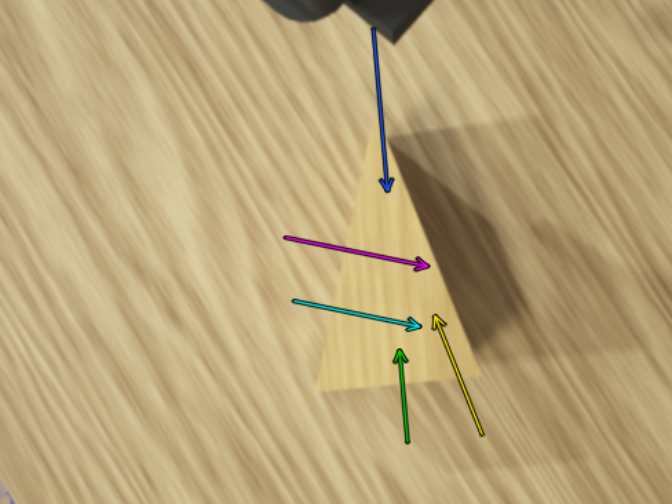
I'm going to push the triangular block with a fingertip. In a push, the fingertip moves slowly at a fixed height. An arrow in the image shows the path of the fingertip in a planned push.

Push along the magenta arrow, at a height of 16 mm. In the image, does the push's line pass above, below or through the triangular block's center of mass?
Above it

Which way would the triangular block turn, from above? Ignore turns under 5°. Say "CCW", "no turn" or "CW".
CW
